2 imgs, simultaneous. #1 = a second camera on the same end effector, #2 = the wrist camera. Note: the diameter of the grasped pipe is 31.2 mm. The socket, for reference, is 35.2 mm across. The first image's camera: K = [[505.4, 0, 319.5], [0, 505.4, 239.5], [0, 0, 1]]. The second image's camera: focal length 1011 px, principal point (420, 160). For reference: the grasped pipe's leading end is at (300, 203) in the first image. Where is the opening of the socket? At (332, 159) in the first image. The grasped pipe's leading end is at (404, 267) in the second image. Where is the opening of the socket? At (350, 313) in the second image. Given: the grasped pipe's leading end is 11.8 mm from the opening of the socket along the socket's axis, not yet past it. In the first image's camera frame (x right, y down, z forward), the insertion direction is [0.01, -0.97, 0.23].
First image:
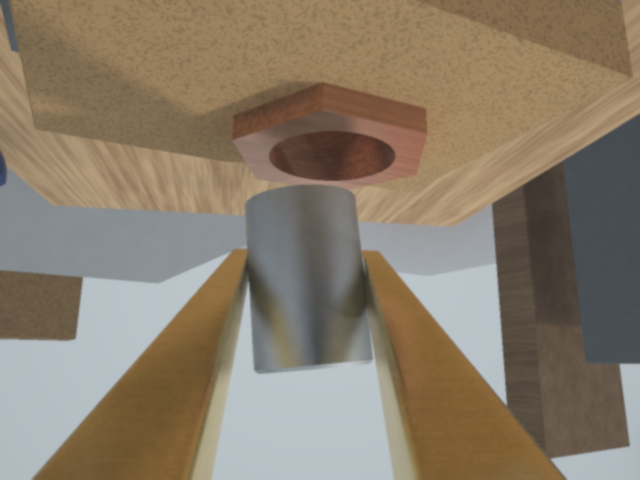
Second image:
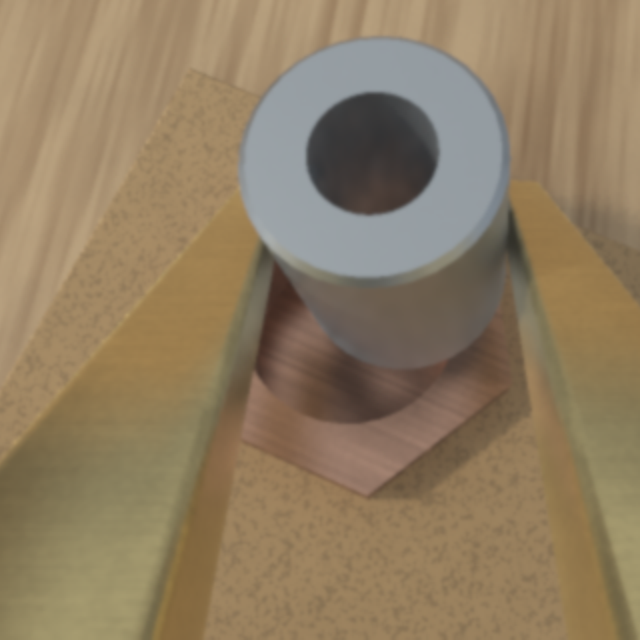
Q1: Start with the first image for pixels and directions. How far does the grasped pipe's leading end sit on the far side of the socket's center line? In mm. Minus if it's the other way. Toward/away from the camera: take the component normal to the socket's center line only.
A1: 4.1
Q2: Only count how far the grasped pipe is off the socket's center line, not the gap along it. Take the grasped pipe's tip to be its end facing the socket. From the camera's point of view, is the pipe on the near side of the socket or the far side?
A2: The far side.
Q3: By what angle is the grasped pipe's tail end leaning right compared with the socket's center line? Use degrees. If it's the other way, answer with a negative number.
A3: 6
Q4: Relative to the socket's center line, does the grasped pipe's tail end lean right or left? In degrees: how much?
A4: 6° right
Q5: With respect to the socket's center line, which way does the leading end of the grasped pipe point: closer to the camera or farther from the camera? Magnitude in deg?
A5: 0°
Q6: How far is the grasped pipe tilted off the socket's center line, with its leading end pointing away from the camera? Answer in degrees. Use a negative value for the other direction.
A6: 0
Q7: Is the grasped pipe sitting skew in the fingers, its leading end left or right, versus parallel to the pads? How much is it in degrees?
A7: 6° left
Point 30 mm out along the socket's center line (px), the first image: (331, 264)
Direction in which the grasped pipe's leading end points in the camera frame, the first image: [-0.09, -0.97, 0.23]
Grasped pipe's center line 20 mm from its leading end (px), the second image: (392, 225)
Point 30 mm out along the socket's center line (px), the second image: (342, 258)
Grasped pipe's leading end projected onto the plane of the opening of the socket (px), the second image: (403, 289)
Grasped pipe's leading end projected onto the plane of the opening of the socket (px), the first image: (301, 164)
